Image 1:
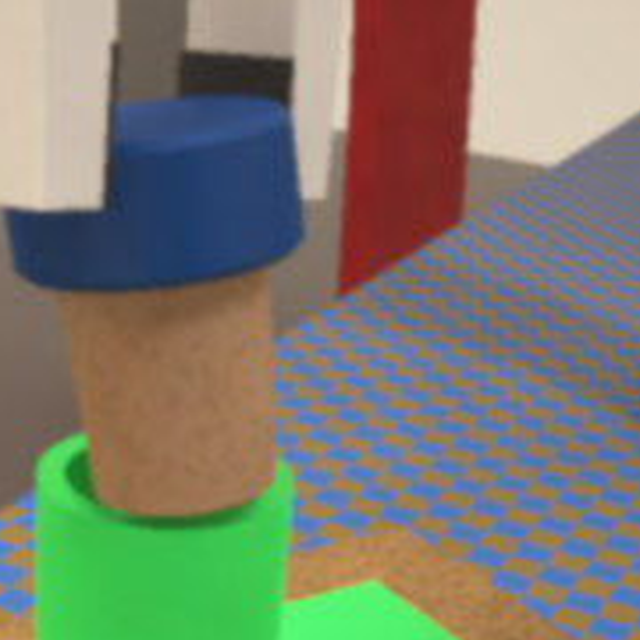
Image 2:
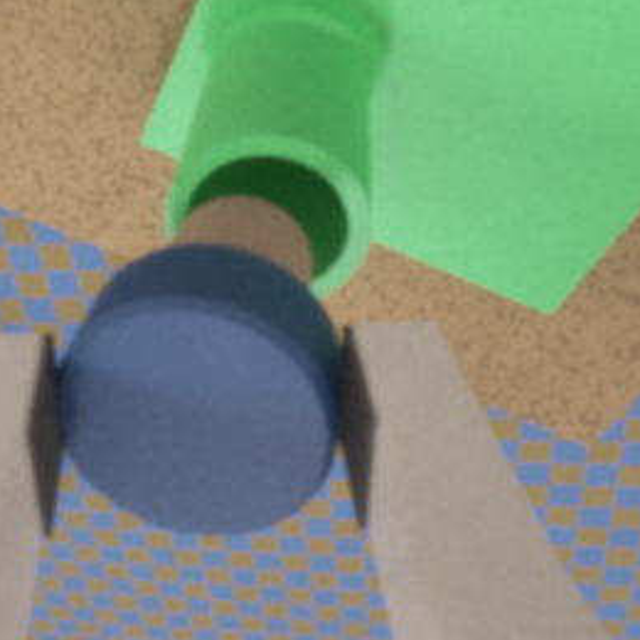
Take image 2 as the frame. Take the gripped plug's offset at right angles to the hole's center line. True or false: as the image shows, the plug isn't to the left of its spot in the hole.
False
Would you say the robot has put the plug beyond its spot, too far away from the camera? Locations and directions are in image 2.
Yes
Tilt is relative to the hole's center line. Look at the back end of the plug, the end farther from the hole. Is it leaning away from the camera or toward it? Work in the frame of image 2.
Toward it
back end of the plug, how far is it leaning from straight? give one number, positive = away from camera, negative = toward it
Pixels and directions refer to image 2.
-8.8°
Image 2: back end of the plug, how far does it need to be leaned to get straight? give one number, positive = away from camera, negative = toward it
+8.8°
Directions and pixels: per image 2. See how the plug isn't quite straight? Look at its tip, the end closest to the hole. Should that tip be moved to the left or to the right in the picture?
Left
